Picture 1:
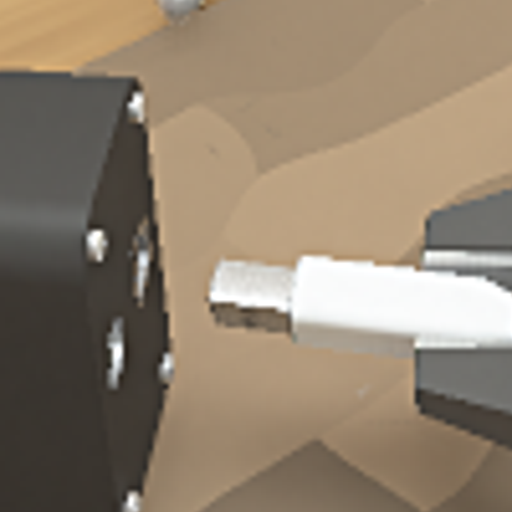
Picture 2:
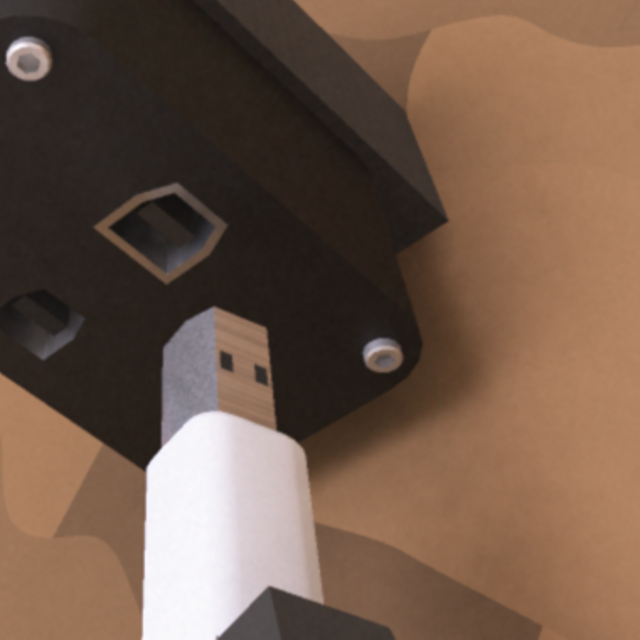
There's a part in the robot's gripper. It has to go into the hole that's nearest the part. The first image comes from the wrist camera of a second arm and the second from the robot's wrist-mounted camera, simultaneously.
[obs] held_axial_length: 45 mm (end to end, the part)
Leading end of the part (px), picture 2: (219, 338)
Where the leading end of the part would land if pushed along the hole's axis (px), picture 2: (213, 259)
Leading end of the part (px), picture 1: (215, 290)
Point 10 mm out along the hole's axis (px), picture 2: (167, 305)

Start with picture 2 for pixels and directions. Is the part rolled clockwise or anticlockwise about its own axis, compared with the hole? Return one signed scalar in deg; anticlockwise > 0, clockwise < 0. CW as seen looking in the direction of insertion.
17
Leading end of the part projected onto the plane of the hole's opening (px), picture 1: (146, 285)
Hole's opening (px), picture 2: (166, 230)
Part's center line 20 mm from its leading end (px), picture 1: (350, 307)

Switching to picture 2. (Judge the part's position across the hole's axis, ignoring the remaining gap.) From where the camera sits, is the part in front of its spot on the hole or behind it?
behind

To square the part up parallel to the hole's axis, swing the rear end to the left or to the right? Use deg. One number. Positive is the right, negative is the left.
1
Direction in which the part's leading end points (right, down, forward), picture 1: [-0.99, -0.12, 0.10]

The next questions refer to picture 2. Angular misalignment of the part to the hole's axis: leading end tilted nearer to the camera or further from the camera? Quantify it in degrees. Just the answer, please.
Nearer, 3°
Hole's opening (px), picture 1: (141, 258)
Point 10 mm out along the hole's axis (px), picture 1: (210, 263)
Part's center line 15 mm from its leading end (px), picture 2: (226, 493)

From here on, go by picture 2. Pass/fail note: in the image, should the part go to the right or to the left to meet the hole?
To the left

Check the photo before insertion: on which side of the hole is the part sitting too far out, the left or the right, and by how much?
The right, 4.7 mm

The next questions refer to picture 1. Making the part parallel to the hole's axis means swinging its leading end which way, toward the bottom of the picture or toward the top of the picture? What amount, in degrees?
Down, 3°

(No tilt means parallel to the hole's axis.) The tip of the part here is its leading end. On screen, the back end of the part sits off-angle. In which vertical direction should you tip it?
Up

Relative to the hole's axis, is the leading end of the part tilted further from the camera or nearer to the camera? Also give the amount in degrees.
Further, 1°

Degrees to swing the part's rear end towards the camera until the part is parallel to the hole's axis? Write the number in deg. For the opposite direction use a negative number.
-1
